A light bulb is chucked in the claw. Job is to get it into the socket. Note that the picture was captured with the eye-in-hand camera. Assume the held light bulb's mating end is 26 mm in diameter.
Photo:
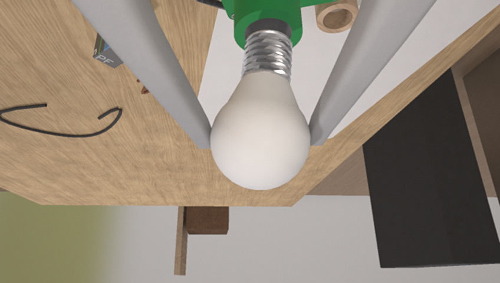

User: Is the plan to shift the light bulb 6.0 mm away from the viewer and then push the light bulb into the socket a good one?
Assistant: No. Swing the light bulb's tail end 6° to the right, pivoting on its leading end. Then make that move, and guide it straight in.
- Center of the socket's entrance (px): [268, 34]
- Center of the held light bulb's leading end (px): [268, 44]
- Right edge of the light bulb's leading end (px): [290, 45]
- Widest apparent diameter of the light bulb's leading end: 44 px
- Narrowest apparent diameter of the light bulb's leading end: 28 px
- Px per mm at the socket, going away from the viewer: 1.2
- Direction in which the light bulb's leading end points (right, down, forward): [0.10, -0.92, 0.37]
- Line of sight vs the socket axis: 50°
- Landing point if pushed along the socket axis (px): [268, 27]
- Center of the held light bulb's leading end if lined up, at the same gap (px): [268, 51]
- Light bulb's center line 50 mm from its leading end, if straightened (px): [272, 130]
